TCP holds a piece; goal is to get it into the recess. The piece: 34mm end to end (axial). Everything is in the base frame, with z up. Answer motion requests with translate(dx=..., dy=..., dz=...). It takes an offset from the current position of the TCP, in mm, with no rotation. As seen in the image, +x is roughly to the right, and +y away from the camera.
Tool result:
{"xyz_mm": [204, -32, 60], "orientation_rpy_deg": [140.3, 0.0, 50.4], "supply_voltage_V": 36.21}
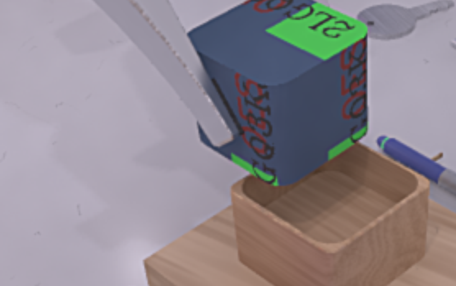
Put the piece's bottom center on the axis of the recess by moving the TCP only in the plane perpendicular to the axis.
translate(dx=15, dy=-15, dz=0)
